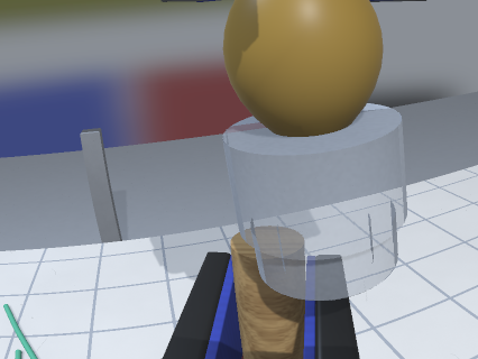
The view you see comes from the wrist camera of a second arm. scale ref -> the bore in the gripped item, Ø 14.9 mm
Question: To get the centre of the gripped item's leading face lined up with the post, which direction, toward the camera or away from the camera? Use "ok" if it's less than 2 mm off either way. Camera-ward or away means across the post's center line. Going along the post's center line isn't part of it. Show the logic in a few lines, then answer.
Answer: Leading end at (328, 260), post at (267, 241)
Gap along the axis ≈ 1.3 mm
Pushed straight on, it lands at (328, 266)
Its miss has a component of 27.6 px toward the camera
Scale that way ≈ 2.67 px/mm
Offset = 27.6 / 2.67 = 10.3 mm
Answer: away
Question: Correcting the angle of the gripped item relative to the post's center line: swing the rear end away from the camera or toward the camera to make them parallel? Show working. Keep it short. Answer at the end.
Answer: If it were straight, the gripped item would be seen about 60° from end-on
It's seen about 57° from end-on
Its rear end leans 60 - 57 = 3° toward the camera, so its leading end points away from the camera
Answer: away
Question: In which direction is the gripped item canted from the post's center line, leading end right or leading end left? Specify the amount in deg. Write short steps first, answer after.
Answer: Leading end at (328, 260)
30 mm back along its center line: (307, 83)
If it were straight, that would be at (325, 80)
The difference has a component of 19.2 px left
At about 6.79 px/mm, that's 19.2 / 6.79 = 2.8 mm
Its rear end leans asin(2.8 / 30) = 5° that way, so its leading end points right
Answer: right, 5°
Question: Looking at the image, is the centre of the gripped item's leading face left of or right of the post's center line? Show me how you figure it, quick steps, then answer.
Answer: Leading end at (328, 260), post at (267, 241)
Gap along the axis ≈ 1.3 mm
Pushed straight on, it lands at (328, 266)
Its miss has a component of 59.8 px right
Scale that way ≈ 5.71 px/mm
Offset = 59.8 / 5.71 = 10.5 mm
Answer: right
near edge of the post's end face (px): (265, 258)
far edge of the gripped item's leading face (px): (322, 228)
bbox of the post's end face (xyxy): [230, 225, 304, 258]
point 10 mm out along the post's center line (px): (264, 192)
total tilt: 6°
